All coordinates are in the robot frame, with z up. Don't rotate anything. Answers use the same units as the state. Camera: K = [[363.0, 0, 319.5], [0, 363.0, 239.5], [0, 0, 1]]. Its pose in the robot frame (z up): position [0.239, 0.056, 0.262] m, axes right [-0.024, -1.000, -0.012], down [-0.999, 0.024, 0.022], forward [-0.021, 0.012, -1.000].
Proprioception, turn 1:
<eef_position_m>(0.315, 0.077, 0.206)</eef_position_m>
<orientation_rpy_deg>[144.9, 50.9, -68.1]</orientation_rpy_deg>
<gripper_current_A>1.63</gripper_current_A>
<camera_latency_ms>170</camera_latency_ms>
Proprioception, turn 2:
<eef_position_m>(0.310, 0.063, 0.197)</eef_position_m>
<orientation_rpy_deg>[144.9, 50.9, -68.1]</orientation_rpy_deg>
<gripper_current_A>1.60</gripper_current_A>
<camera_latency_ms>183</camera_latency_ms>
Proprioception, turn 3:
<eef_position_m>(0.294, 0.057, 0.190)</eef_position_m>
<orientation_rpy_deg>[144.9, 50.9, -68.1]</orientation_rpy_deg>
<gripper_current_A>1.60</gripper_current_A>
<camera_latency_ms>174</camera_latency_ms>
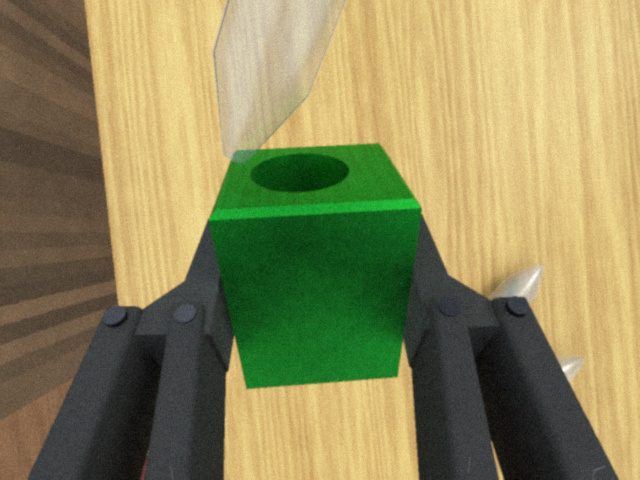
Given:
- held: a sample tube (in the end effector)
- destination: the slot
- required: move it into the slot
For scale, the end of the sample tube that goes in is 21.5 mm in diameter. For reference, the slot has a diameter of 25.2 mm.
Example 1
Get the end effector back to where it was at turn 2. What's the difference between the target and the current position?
(0.016, 0.006, 0.007)

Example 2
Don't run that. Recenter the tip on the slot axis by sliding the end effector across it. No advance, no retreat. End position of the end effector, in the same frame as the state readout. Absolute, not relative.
(0.297, 0.042, 0.185)

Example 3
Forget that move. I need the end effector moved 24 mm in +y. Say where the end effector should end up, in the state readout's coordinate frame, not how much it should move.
(0.294, 0.081, 0.190)
